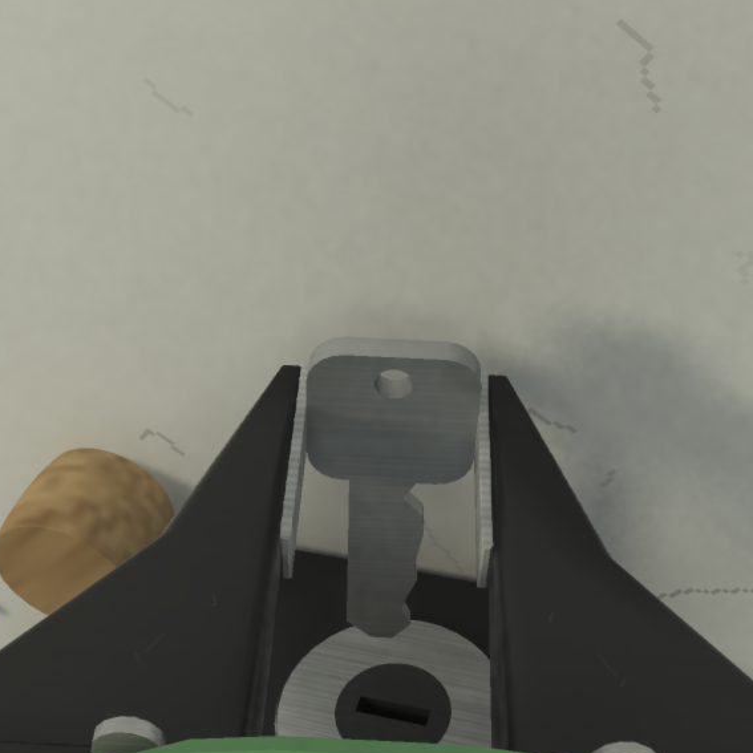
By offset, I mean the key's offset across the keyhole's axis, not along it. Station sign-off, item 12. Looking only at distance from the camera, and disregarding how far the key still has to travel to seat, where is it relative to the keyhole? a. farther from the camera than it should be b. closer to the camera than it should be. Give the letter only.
a

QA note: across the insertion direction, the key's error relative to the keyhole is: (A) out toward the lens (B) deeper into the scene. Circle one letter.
B

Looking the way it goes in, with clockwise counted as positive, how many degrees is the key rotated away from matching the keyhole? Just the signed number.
-14

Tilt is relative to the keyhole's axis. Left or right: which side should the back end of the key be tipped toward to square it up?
Left

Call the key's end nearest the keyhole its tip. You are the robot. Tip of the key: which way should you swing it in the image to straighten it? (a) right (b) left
a

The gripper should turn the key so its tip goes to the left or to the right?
So the tip goes to the right.
